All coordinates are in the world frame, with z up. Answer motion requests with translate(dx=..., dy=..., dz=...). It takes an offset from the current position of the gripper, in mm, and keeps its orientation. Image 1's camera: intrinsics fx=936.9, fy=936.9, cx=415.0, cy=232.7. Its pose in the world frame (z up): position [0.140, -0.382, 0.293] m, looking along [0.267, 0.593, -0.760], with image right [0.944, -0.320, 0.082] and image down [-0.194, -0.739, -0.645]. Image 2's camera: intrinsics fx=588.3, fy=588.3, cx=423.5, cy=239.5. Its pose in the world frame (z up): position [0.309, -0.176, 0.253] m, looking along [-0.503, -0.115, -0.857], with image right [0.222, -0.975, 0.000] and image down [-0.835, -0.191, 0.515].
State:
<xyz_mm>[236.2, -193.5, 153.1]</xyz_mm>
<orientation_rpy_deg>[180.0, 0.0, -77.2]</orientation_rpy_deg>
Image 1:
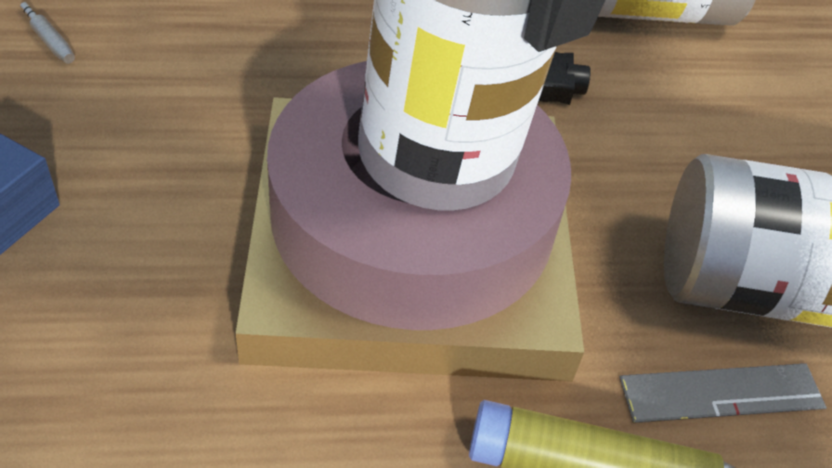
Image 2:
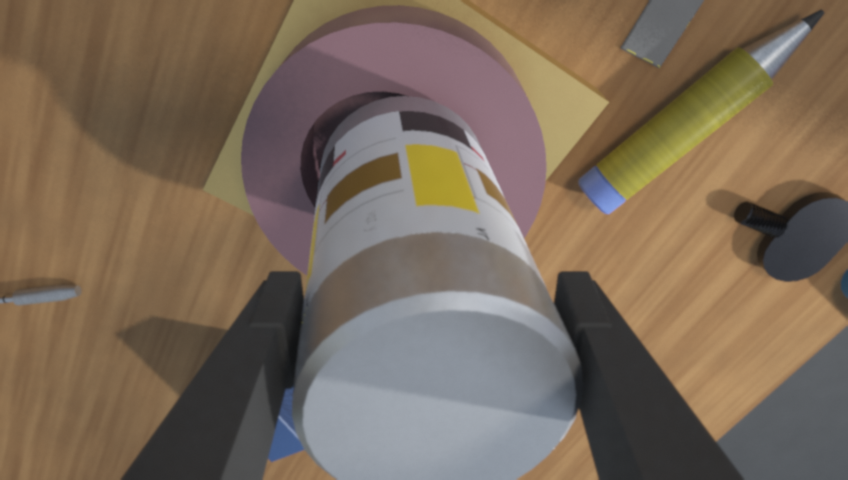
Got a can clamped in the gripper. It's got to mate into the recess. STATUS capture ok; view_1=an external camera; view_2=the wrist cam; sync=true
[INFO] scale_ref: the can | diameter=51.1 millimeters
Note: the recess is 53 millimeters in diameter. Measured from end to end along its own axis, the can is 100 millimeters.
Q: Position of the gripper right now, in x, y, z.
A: [236.2, -193.5, 153.1]
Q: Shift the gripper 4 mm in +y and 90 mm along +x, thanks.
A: translate(dx=90.0, dy=4.0, dz=0.0)
